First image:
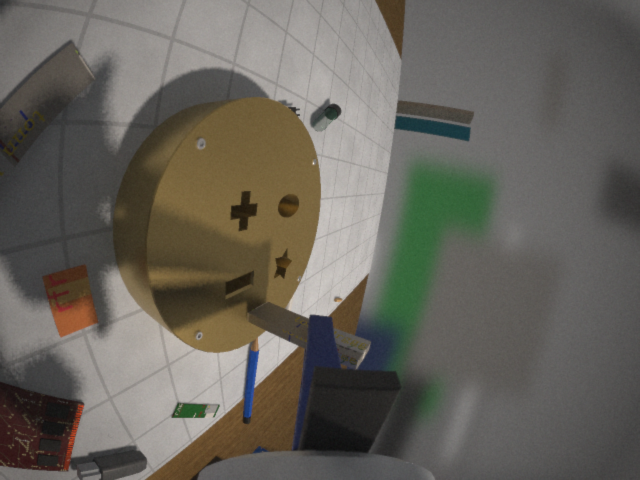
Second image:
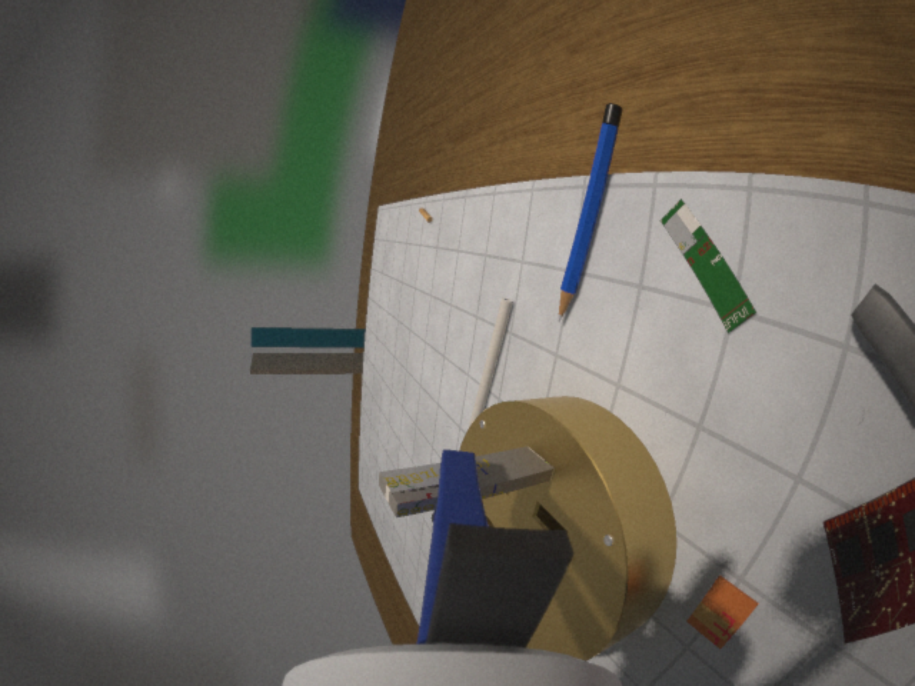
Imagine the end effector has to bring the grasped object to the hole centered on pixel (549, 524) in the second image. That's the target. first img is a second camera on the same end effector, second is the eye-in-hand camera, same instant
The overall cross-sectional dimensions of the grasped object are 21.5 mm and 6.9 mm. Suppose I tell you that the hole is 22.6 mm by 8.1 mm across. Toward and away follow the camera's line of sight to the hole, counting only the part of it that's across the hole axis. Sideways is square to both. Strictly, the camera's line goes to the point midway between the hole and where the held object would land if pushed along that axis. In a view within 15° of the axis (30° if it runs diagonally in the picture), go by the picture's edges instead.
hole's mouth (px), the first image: (240, 284)
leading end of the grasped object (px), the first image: (257, 310)
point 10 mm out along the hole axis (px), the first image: (253, 289)
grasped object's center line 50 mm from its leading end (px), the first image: (322, 339)
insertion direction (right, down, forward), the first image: [-0.89, -0.23, 0.39]
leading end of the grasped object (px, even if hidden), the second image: (539, 462)
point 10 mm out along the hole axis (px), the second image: (532, 529)
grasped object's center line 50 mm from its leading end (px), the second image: (448, 483)
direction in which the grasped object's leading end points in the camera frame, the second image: [0.88, -0.01, 0.48]
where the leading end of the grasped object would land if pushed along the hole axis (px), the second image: (540, 462)
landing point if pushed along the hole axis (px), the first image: (256, 310)
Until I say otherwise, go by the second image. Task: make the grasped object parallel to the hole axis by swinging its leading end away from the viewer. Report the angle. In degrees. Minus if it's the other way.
-1
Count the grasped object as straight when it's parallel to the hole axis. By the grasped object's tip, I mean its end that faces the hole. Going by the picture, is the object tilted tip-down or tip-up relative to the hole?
tip-up
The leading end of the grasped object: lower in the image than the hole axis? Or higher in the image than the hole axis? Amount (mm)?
higher, 31.0 mm
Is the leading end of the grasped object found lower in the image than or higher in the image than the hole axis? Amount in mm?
higher, 31.0 mm
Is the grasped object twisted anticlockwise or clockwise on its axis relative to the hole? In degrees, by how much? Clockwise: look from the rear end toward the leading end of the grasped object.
0°
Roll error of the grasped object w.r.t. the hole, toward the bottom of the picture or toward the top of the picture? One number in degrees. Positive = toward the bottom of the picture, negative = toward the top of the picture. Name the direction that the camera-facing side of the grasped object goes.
0
